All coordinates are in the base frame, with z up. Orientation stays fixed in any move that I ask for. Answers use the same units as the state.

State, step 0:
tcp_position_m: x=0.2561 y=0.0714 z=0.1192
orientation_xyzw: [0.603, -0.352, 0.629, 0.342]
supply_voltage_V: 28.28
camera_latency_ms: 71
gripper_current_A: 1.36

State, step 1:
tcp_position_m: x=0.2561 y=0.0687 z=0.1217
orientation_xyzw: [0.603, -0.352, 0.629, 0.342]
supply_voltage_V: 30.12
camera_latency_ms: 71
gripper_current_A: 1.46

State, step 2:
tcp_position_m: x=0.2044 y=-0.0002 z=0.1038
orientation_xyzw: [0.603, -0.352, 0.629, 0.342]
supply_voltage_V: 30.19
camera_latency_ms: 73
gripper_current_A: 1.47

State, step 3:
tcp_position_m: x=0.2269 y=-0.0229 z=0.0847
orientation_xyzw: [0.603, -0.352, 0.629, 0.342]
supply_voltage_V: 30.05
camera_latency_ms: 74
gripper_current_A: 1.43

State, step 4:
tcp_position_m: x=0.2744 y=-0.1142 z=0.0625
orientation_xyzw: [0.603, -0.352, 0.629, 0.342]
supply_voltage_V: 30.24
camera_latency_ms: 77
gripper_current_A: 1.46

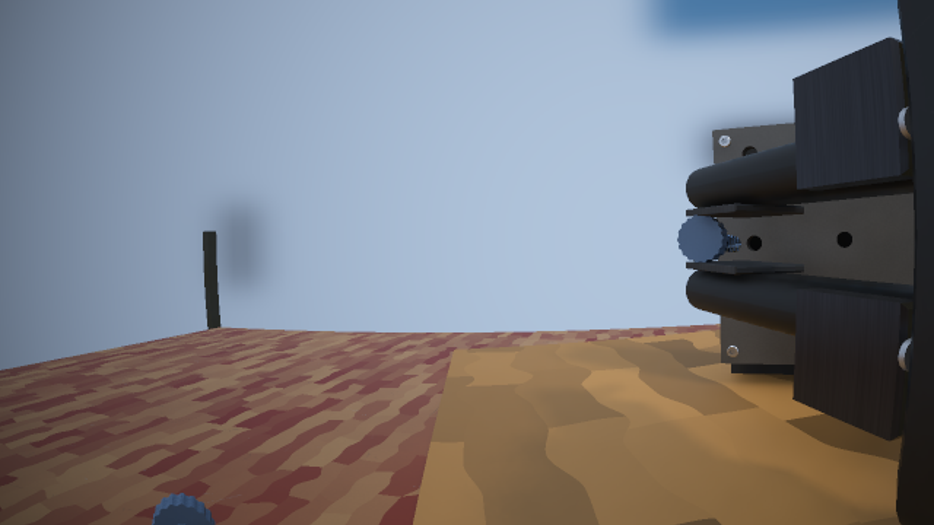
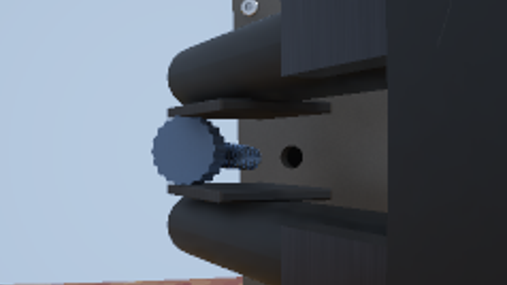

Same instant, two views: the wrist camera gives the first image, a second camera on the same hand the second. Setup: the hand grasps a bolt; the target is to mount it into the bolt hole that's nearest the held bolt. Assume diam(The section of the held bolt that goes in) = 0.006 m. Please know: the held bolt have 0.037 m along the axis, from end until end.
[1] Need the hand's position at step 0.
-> x=0.2561 y=0.0714 z=0.1192
